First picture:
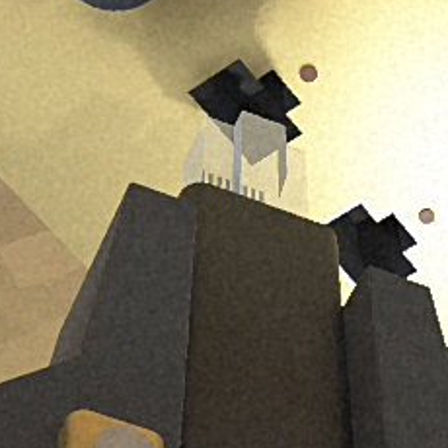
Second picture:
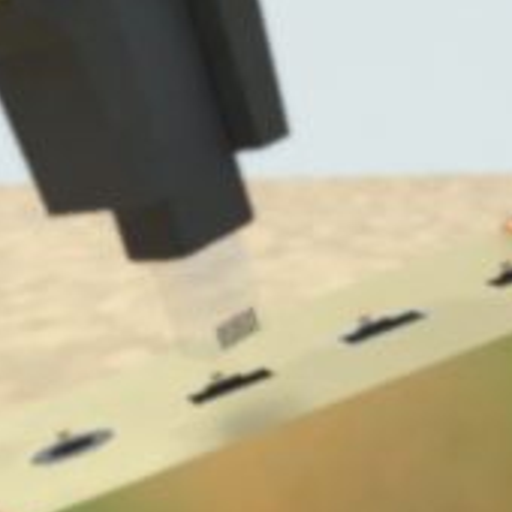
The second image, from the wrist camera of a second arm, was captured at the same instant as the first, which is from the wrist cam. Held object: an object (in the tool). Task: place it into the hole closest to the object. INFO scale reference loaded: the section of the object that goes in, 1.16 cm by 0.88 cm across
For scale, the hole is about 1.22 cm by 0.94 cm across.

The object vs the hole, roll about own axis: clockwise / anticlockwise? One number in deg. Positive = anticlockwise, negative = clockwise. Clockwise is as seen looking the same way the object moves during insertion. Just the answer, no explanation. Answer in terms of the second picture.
31
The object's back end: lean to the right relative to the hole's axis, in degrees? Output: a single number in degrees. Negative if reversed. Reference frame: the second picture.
1
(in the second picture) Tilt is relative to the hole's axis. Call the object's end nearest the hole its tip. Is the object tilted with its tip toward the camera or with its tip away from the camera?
It's tilted 3° with its tip away from the camera.
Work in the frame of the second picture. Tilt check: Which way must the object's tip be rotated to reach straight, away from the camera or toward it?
The tip must be rotated 3° toward the camera.
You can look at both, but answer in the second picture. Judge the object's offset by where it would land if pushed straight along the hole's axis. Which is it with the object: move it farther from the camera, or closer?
Move it farther from the camera, 1.0 mm.
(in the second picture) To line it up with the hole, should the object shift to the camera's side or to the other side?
the other side
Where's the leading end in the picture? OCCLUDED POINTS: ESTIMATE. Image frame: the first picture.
[243, 155]
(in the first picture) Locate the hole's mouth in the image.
[245, 113]
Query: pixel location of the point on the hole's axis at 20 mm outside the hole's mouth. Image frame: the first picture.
[251, 220]
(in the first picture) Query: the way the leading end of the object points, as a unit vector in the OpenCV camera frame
[0.05, -0.44, 0.90]
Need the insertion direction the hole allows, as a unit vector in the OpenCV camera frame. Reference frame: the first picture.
[0.02, -0.40, 0.92]
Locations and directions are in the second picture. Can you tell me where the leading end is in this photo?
[225, 343]
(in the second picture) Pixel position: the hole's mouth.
[230, 386]
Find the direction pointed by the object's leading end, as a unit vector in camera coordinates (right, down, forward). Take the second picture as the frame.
[0.27, 0.90, 0.34]
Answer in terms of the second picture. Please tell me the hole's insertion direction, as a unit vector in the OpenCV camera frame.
[0.30, 0.91, 0.30]
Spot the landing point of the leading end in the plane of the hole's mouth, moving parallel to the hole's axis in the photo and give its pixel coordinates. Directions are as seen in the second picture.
[239, 384]
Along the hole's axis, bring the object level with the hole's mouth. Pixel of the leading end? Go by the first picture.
[242, 125]
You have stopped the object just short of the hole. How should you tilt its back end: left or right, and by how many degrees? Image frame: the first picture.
Right, 2°
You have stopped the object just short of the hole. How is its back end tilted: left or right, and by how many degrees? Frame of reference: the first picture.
Left, 2°
